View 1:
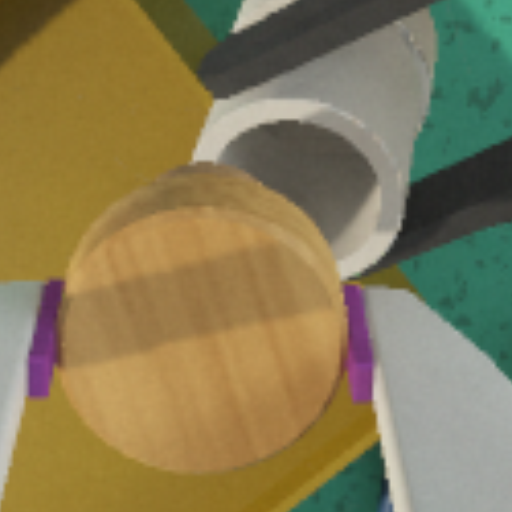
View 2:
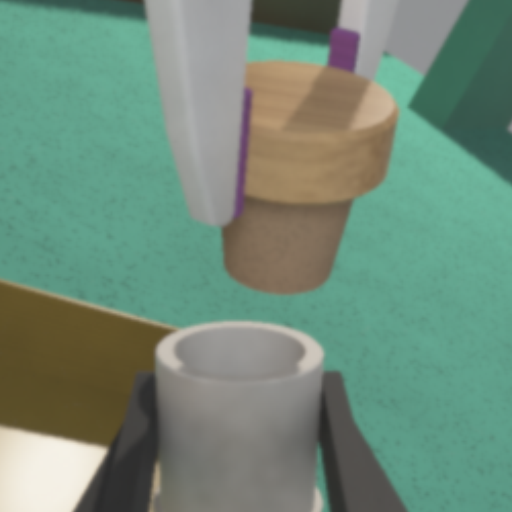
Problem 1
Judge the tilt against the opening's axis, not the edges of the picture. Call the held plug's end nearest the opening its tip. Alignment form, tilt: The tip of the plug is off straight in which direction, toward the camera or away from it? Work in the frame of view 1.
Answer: The tip is off straight by 13° away from the camera.
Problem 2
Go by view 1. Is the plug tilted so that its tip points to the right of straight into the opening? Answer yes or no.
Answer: no
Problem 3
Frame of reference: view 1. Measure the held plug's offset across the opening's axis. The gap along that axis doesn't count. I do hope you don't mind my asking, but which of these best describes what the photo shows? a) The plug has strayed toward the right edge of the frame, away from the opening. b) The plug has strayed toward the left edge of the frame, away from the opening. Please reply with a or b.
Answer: b
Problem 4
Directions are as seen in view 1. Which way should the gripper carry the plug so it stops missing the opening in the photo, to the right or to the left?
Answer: It should carry it to the right.
